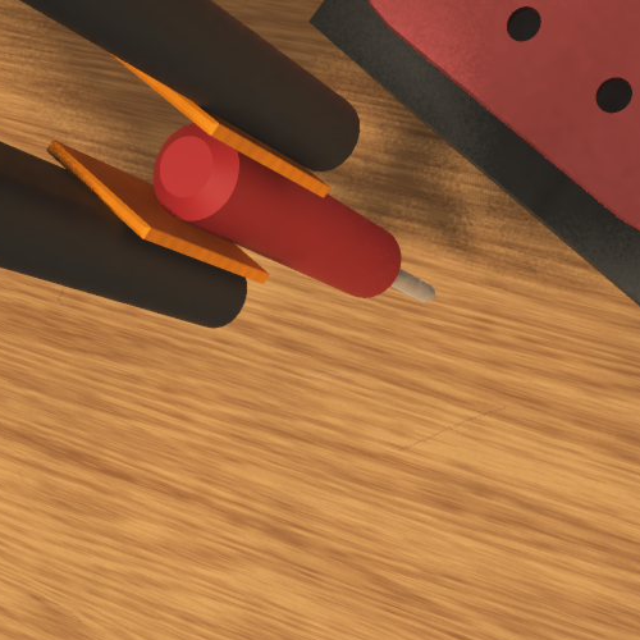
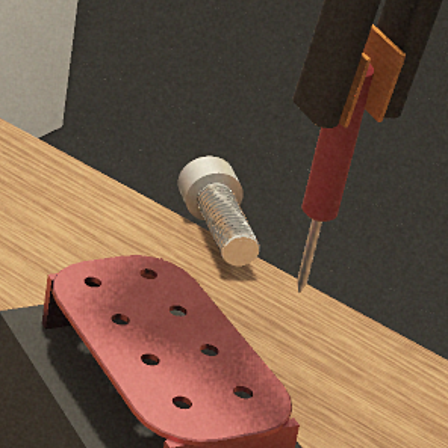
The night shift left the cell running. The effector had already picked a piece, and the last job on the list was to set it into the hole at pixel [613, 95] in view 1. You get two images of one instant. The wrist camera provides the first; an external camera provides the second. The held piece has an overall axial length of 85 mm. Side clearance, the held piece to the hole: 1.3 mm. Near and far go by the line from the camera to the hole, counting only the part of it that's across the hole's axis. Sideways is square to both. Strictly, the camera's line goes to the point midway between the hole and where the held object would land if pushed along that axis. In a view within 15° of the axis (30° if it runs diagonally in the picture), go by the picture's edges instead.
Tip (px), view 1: (434, 297)
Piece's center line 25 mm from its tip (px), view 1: (383, 270)
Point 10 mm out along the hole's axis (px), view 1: (605, 77)
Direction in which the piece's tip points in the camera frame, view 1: [0.46, 0.01, 0.89]
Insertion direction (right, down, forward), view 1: [0.42, -0.04, 0.91]
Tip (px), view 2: (299, 292)
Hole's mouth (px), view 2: (177, 310)
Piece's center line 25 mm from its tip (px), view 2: (315, 228)
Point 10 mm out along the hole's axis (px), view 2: (182, 283)
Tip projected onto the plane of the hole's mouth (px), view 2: (299, 293)
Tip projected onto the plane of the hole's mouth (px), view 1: (434, 297)
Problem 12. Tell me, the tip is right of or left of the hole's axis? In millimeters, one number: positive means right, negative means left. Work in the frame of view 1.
-28
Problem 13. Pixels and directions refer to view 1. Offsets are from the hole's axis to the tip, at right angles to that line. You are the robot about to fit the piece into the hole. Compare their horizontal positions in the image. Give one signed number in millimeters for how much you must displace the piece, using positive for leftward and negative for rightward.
-28 mm
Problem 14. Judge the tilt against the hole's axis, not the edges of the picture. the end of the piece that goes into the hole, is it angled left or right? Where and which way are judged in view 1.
right
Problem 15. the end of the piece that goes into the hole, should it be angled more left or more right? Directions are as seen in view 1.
left
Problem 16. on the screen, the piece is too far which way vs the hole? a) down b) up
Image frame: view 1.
a
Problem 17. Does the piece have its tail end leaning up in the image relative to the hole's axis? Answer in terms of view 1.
Yes
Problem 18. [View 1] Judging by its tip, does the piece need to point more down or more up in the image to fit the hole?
up
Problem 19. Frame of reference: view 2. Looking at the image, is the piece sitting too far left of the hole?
No
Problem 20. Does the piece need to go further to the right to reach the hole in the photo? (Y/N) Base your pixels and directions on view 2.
N
